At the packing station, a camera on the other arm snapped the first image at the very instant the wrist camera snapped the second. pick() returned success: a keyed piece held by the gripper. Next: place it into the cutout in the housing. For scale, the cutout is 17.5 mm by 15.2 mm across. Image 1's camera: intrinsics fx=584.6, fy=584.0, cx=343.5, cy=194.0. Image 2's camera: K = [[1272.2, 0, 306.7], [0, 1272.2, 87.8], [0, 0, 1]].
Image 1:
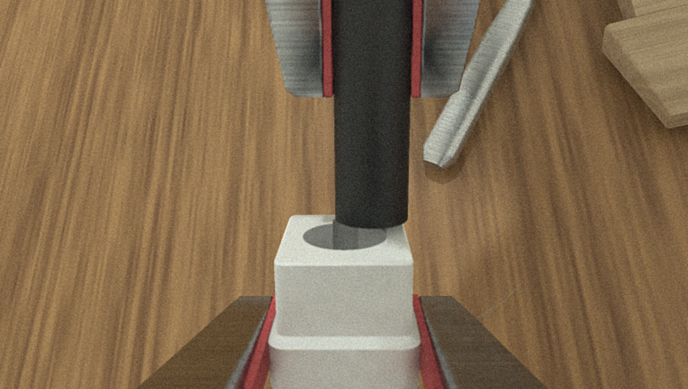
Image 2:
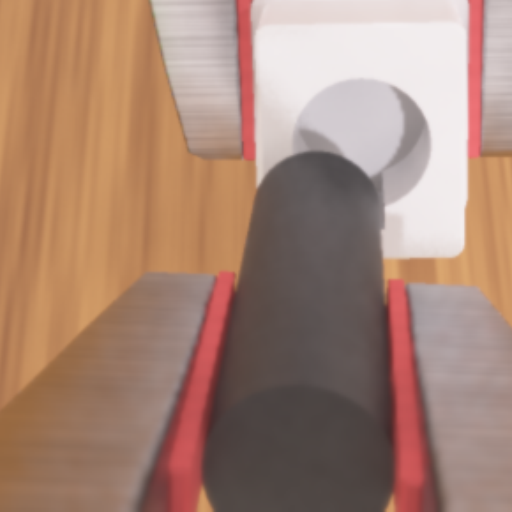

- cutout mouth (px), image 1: (344, 235)
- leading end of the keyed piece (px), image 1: (371, 217)
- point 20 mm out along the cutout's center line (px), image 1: (343, 125)
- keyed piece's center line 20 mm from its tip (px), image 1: (371, 113)
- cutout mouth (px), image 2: (361, 145)
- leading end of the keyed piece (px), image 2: (316, 211)
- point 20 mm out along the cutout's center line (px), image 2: (363, 213)
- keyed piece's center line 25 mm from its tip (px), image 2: (309, 312)
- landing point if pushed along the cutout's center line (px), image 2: (316, 206)
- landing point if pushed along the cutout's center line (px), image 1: (371, 223)
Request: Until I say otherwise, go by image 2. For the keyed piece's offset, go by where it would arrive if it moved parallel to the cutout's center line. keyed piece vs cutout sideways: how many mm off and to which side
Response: 4.7 mm, left
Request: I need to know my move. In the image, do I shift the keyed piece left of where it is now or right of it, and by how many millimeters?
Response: Right of it, 4.7 mm
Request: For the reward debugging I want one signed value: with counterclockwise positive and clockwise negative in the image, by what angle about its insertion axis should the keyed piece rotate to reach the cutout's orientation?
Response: 3°
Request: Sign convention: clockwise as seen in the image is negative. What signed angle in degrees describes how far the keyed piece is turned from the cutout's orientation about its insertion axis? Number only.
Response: -3
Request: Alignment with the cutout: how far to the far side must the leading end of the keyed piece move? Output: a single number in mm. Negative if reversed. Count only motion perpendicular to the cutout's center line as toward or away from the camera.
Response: -7.3
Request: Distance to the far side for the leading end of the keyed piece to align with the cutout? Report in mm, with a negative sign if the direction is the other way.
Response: -7.3
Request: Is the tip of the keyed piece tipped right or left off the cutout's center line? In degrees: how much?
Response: 0°
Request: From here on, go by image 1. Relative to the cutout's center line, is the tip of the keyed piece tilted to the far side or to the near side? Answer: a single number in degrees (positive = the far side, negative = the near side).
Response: 0
